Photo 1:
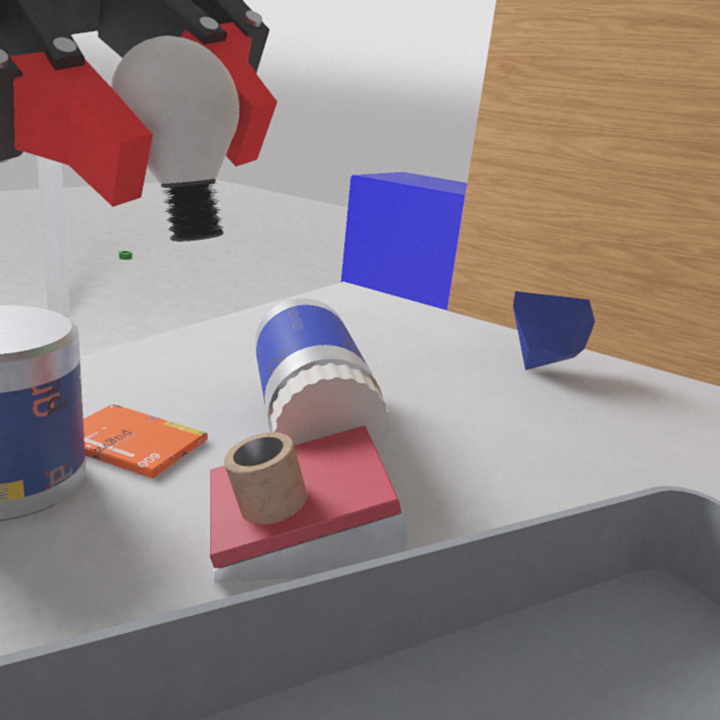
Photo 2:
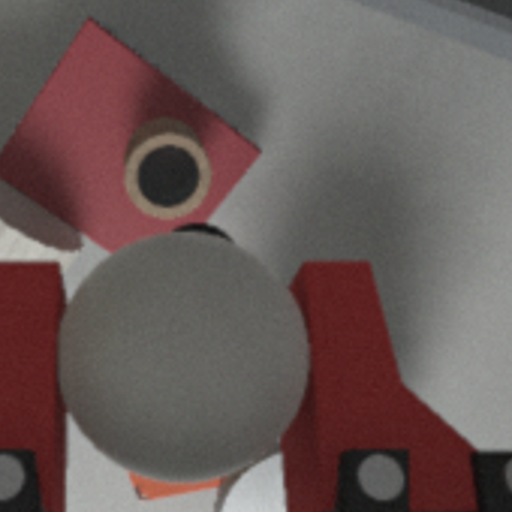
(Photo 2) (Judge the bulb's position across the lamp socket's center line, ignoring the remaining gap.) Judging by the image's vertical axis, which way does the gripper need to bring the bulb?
Down
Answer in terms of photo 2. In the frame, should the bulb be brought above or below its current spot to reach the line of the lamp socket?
Below
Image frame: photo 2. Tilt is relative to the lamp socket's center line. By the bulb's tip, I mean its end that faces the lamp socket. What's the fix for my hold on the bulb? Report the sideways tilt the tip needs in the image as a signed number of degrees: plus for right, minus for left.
-9°
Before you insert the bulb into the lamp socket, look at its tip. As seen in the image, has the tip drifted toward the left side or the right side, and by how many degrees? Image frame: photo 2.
The right side, 9 degrees
